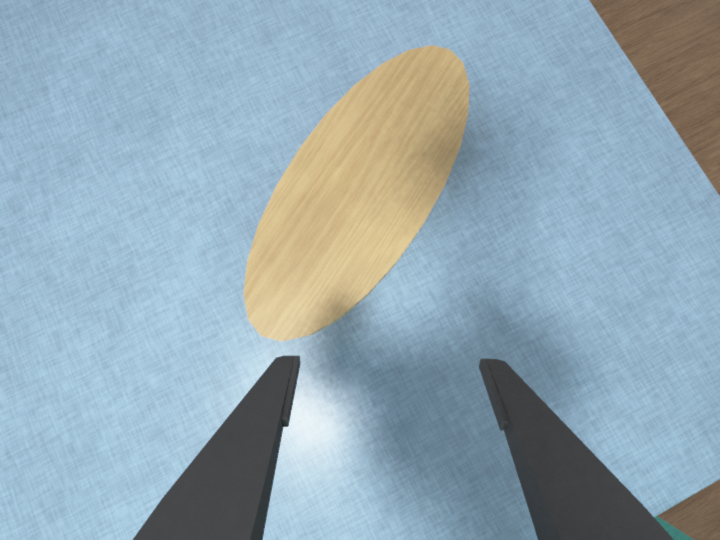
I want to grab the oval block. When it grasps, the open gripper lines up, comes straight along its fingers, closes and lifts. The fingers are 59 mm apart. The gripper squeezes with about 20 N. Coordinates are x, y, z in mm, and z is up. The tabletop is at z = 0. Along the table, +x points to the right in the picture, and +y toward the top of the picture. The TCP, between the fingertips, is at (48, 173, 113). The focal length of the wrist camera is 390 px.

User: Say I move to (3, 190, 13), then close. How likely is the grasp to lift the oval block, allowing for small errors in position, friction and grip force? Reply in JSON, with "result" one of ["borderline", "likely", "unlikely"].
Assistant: {"result": "unlikely"}

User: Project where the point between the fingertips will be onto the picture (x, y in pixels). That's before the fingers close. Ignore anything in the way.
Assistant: (299, 317)
